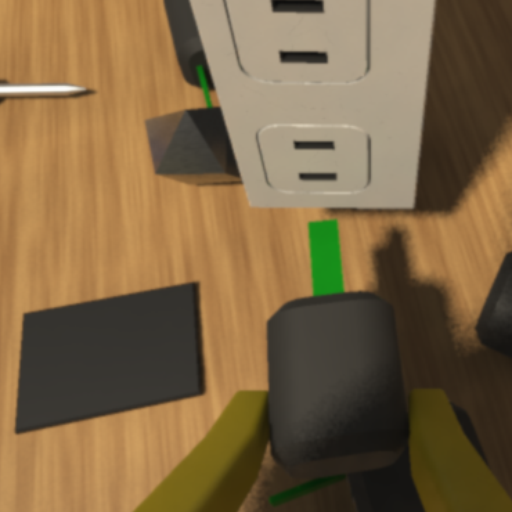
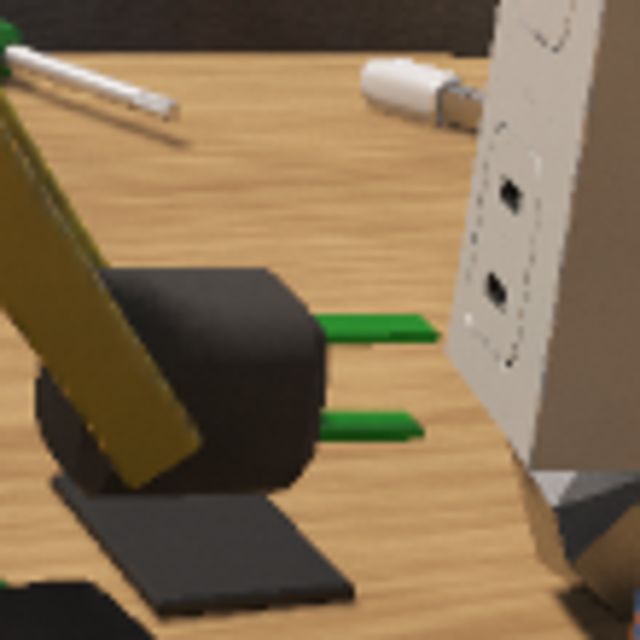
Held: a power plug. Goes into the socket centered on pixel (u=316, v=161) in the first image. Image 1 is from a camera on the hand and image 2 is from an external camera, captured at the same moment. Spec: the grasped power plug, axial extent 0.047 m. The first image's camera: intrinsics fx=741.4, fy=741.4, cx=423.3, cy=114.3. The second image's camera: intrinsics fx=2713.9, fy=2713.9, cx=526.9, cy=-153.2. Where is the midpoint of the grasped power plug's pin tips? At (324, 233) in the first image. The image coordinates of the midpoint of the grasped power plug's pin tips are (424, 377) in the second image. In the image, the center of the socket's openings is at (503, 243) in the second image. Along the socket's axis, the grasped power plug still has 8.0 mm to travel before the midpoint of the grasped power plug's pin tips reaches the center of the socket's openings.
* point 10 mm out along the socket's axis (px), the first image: (313, 204)
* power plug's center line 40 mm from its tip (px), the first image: (340, 425)
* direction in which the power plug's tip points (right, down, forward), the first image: [-0.15, -0.82, 0.55]
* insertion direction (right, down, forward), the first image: [-0.02, -0.83, 0.56]
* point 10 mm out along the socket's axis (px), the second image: (427, 239)
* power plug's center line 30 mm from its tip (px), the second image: (198, 380)
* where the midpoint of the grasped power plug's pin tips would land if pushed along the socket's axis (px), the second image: (485, 379)
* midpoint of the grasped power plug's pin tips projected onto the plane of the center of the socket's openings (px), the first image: (326, 201)
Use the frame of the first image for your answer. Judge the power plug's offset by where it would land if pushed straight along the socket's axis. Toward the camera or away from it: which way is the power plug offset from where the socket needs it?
Away
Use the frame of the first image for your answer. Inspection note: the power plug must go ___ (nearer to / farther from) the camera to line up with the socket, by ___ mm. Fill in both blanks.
Nearer to, 17.5 mm
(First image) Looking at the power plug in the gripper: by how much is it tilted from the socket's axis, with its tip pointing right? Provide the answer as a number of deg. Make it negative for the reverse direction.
-7
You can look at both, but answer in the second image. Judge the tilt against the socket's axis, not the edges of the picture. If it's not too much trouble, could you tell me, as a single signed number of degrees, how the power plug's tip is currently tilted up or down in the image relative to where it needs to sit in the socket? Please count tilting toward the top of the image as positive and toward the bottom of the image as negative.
+2°
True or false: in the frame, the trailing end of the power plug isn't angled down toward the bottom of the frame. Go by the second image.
False
